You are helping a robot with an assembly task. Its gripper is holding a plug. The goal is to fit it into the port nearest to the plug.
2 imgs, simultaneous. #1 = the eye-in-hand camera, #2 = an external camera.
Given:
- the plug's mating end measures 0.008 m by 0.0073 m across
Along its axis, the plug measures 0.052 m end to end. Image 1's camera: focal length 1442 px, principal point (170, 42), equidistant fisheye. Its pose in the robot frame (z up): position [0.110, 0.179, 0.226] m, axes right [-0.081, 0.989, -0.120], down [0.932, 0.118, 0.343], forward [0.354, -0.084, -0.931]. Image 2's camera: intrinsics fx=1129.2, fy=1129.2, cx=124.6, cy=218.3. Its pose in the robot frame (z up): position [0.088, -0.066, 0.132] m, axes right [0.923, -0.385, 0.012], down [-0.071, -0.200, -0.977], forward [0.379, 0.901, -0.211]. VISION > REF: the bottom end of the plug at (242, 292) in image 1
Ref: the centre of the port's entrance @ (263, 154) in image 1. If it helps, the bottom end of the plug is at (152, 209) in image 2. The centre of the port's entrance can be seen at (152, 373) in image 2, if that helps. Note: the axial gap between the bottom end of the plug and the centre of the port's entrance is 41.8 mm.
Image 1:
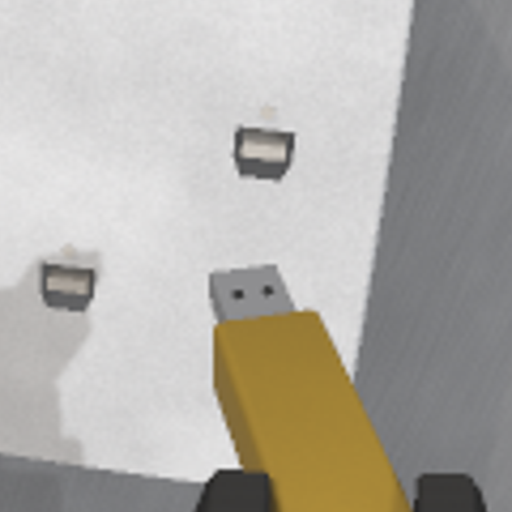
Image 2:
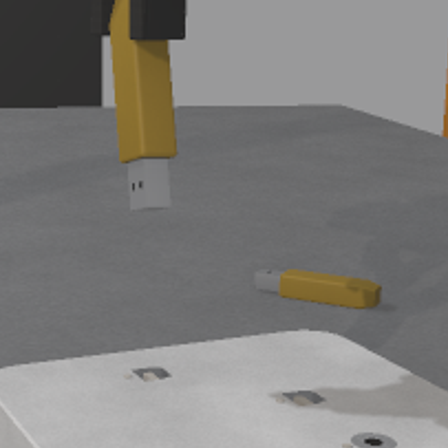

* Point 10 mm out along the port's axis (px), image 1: (258, 184)
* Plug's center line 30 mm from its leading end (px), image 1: (305, 449)
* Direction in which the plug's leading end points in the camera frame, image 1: [-0.18, -0.39, 0.90]
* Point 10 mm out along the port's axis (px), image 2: (153, 335)
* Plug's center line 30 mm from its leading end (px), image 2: (142, 86)
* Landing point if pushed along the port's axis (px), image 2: (149, 374)
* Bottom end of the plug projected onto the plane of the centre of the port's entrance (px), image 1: (264, 149)

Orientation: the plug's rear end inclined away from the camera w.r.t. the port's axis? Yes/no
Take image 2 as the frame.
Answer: Yes

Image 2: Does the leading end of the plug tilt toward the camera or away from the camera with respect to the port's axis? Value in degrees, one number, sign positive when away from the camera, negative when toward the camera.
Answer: -16

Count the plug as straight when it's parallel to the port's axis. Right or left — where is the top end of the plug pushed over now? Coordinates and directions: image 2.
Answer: It is pushed over to the left.

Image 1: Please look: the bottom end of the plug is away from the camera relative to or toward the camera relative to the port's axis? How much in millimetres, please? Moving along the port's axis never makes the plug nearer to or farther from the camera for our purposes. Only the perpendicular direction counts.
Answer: Toward, 0.8 mm

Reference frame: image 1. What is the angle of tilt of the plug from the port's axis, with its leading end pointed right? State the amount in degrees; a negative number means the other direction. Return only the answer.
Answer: -17
